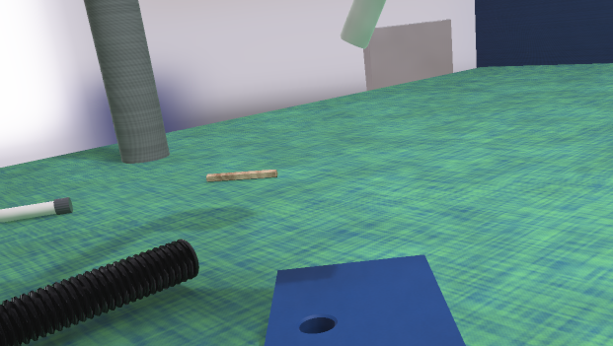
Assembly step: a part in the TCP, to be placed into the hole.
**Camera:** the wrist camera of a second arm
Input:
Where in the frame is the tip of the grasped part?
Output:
(352, 43)
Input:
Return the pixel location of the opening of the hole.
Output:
(316, 323)
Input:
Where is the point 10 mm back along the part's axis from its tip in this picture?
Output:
(364, 12)
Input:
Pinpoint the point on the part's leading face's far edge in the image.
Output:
(352, 41)
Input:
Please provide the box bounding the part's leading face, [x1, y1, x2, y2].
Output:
[340, 37, 364, 48]
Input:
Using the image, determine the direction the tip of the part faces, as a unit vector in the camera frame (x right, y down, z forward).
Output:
[-0.38, 0.84, 0.38]
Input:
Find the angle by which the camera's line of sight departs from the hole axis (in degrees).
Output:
63 degrees
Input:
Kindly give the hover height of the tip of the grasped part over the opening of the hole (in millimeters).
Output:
81.8 mm
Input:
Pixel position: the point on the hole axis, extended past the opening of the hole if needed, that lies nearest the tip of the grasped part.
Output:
(281, 54)
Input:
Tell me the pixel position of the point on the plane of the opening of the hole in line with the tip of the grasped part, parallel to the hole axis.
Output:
(374, 278)
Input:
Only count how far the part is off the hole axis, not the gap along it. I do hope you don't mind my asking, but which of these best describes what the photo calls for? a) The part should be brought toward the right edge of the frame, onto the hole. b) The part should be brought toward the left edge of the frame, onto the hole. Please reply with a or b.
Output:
b
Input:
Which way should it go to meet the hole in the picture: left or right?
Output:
Left
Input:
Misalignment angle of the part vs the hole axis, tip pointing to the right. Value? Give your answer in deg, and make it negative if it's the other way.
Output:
-28
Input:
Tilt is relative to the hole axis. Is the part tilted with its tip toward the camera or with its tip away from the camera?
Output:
It's tilted 6° with its tip away from the camera.
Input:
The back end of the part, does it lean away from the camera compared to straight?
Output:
No
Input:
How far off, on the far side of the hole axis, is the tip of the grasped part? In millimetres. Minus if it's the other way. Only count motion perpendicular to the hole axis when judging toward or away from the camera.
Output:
+30.7
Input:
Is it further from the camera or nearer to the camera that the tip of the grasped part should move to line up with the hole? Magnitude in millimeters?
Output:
Nearer, 30.7 mm
